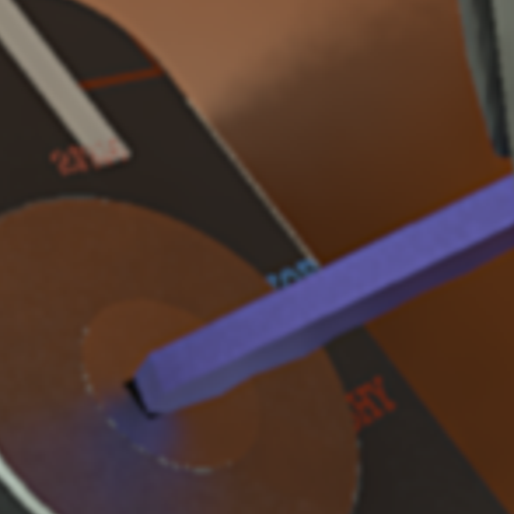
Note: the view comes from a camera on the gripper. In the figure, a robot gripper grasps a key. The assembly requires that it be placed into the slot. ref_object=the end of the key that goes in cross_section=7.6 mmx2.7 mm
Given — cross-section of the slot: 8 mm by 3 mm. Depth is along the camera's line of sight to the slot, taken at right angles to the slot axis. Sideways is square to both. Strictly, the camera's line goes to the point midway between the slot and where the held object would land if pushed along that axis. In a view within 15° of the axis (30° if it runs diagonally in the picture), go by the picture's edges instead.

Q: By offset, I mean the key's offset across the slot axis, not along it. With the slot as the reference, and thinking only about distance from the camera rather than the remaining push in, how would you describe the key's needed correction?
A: Further from the camera
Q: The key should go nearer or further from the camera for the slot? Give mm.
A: Further, 3.1 mm.
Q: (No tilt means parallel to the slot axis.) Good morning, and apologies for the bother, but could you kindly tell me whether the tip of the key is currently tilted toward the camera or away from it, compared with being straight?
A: Toward
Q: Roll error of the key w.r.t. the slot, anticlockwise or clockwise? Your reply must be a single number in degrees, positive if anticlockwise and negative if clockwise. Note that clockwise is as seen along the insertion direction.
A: -13
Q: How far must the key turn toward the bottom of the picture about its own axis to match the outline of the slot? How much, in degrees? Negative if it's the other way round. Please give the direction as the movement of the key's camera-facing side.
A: +13
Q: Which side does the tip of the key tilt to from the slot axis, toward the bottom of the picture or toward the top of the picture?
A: up
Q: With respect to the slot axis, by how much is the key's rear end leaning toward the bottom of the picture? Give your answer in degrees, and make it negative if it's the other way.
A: +16
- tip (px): (151, 393)
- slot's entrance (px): (174, 382)
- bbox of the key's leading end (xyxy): [134, 374, 167, 412]
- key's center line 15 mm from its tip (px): (344, 299)
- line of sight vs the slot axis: 48°
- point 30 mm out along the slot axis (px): (457, 114)
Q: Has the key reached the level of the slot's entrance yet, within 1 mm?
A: yes
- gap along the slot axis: 0.7 mm
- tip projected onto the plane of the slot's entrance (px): (145, 399)
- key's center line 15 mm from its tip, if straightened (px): (285, 265)
